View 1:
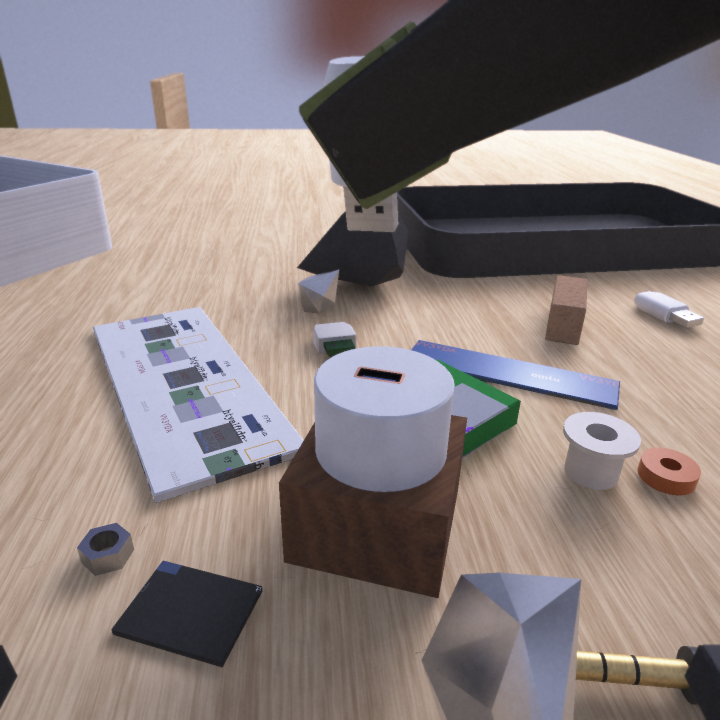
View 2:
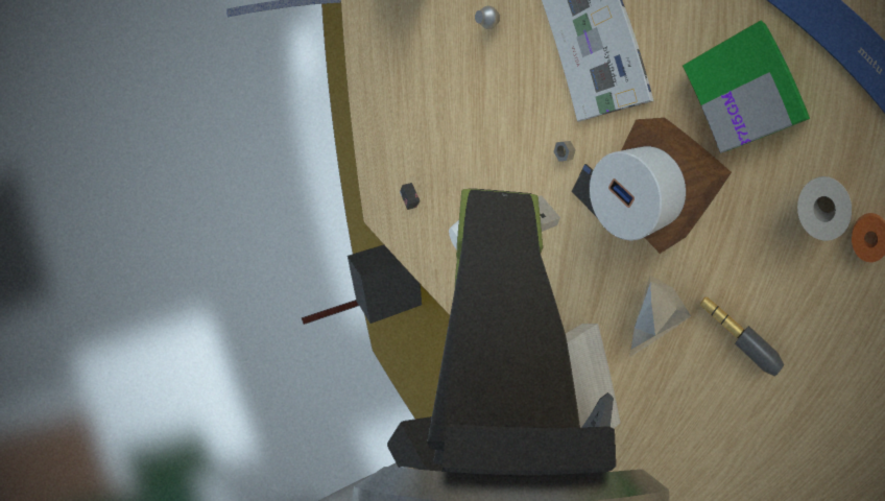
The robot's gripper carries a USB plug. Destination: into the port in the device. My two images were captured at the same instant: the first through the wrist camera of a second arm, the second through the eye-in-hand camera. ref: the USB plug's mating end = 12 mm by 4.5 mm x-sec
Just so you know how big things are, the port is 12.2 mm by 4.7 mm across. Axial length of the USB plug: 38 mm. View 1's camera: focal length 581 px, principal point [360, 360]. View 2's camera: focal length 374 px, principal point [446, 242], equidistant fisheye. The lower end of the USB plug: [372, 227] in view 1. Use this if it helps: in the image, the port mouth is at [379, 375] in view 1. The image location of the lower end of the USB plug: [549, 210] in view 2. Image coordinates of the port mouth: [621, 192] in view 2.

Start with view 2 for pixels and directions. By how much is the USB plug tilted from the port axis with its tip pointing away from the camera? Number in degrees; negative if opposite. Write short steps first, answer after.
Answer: Tip at [549, 210]
10 mm back along its center line: [527, 218]
If it were straight, that would be at [529, 216]
The difference has a component of 2.9 px away from the camera
At about 1.76 px/mm, that's 2.9 / 1.76 = 1.6 mm
Its rear end leans asin(1.6 / 10) = 9° that way, so its tip points towards the camera
=> -9
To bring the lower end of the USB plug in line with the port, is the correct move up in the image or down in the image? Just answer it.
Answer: down
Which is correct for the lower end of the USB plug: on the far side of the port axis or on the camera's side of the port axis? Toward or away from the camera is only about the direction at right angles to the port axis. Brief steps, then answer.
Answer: View 2: tip at [549, 210], port at [621, 192]
View 1: tip at [372, 227], port at [379, 375]
Let g be the gap along the axis, d the offset away from view 2's camera, and s the offset downward in view 2
s ≈ -2.2 mm
In view 2 it looks 26.9 mm out along the axis: 0.6 g + 0.8 d + 0.01 s = 26.9
In view 1 it looks 36.3 mm out along the axis: 0.86 g - 0.34 d - 0.37 s = 36.3
Solving: g = 42.1 mm, d = 2.1 mm
=> far side
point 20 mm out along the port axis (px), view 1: [382, 309]
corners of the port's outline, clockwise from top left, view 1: [360, 368], [402, 374], [399, 382], [356, 376]
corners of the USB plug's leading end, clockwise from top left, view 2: [541, 194], [560, 217], [557, 225], [539, 203]
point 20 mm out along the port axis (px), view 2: [593, 202]
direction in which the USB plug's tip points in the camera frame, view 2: [0.90, -0.34, 0.27]
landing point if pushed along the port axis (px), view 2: [616, 189]
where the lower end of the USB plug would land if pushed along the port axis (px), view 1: [368, 374]
